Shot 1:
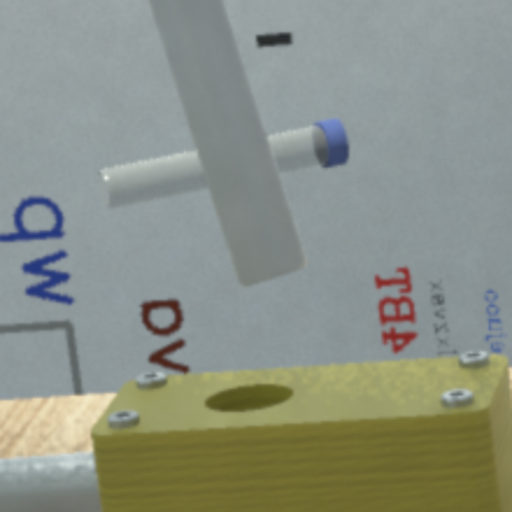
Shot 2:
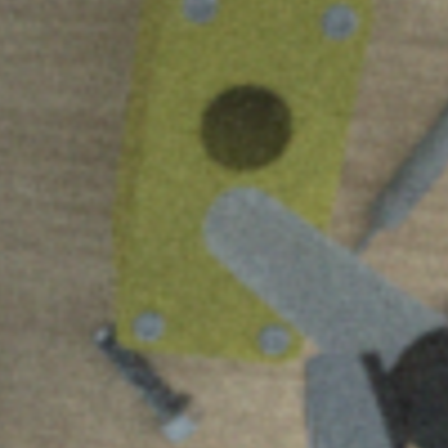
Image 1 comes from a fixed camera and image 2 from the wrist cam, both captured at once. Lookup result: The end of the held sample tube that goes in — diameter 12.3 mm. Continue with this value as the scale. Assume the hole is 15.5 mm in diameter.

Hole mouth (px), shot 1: (249, 397)
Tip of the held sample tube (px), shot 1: (274, 277)
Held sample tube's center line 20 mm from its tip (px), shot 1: (238, 164)
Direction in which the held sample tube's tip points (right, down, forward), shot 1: [0.30, 0.95, -0.07]
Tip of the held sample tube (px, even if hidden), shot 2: (240, 225)
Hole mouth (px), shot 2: (246, 128)
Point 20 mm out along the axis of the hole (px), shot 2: (257, 178)
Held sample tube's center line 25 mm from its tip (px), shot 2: (291, 265)
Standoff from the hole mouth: 21.3 mm
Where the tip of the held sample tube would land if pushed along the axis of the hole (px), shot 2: (229, 170)
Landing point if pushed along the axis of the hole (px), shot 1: (290, 397)
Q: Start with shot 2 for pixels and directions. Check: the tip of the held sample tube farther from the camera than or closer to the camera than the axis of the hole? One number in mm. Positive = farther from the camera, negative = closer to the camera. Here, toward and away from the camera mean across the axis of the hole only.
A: 6.5
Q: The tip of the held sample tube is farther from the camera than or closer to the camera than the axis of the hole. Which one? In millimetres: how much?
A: 6.5 mm farther
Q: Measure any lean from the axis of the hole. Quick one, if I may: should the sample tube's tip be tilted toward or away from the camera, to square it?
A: Toward
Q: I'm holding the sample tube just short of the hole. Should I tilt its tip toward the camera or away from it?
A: Toward the camera.
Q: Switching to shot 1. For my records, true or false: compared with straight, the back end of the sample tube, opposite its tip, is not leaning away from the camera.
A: False
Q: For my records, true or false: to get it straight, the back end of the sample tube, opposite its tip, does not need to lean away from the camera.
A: True
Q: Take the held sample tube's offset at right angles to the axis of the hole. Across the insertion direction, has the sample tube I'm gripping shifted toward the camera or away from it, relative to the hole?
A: It has shifted toward the camera.
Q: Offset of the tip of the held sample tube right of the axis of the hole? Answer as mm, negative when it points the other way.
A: 7.0
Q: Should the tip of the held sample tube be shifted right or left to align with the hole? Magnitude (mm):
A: 7.0 mm left
